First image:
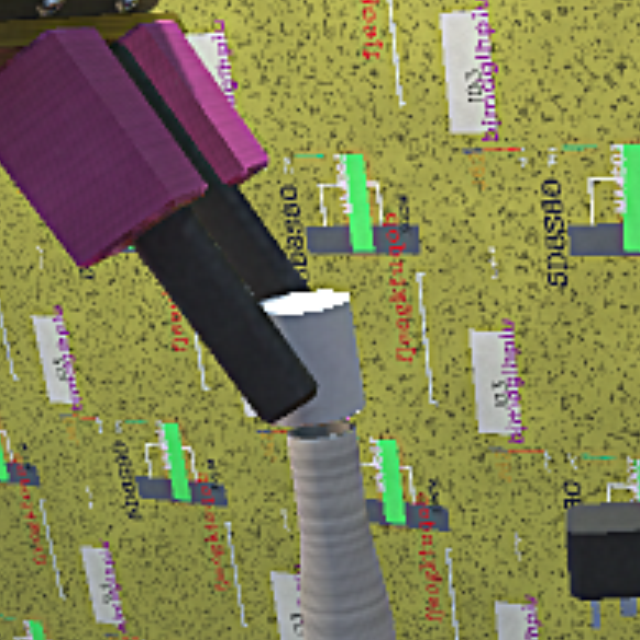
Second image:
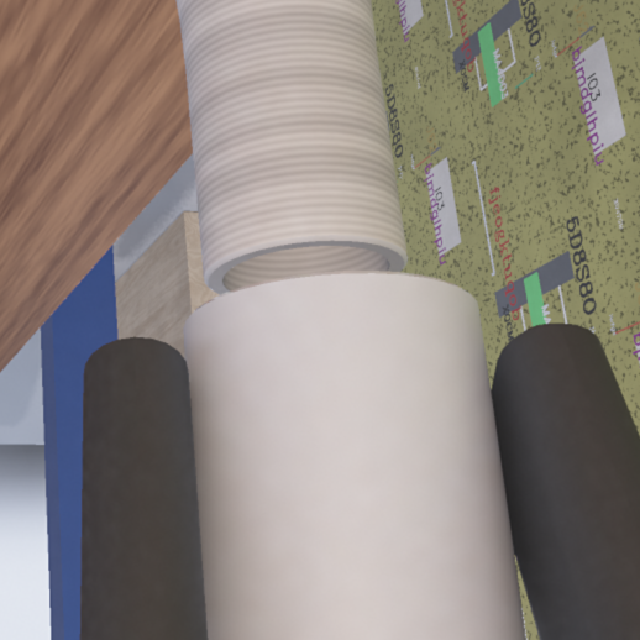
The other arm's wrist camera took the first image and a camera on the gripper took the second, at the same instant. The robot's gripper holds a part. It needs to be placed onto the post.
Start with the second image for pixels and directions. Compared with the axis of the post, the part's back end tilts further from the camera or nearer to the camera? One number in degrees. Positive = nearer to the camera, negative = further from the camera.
1
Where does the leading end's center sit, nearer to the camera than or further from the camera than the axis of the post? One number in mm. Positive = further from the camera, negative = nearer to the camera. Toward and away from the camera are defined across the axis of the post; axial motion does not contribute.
0
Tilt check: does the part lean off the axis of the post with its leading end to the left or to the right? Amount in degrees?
1° right
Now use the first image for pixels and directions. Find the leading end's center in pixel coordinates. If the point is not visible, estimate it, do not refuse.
[317, 411]
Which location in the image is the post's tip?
[321, 429]
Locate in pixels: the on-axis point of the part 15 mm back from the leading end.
[306, 343]
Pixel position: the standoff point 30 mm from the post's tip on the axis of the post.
[302, 290]
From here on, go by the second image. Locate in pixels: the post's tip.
[305, 274]
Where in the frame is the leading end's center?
[329, 318]
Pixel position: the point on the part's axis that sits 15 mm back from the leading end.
[349, 534]
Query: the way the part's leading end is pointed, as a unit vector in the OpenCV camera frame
[-0.03, -0.91, 0.41]
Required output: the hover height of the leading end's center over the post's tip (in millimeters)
4
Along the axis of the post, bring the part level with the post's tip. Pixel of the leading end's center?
[323, 270]
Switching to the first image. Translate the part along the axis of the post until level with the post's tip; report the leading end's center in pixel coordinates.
[319, 427]
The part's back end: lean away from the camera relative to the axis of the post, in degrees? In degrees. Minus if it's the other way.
-1
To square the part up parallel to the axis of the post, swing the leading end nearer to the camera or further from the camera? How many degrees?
1° nearer
